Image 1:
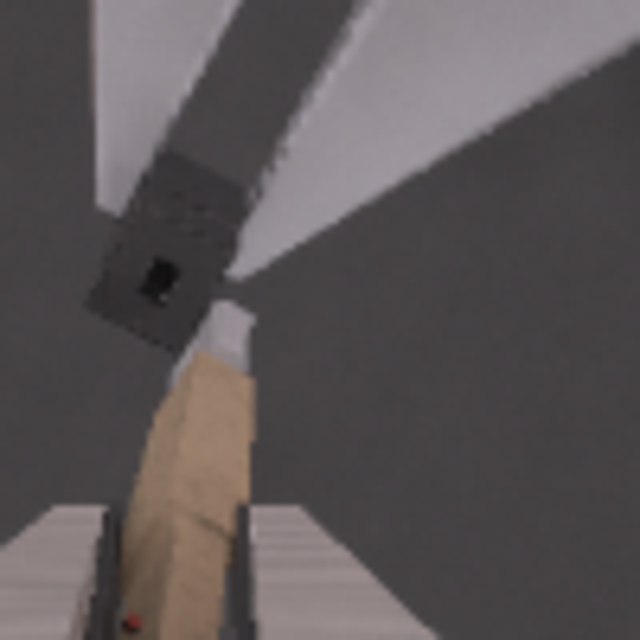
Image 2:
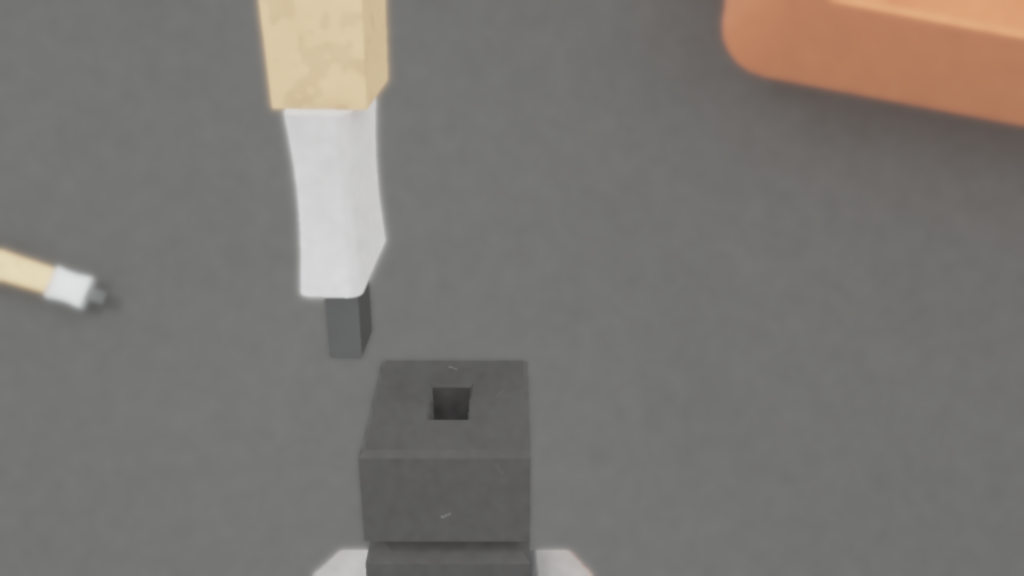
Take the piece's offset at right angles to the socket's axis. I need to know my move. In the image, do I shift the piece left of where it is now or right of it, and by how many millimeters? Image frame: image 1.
Left of it, 6.5 mm
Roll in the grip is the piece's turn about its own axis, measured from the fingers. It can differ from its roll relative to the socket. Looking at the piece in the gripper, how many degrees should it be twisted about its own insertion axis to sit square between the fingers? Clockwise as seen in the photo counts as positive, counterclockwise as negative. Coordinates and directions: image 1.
-31°
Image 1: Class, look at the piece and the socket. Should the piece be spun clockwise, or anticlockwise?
anticlockwise
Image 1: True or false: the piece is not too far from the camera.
False
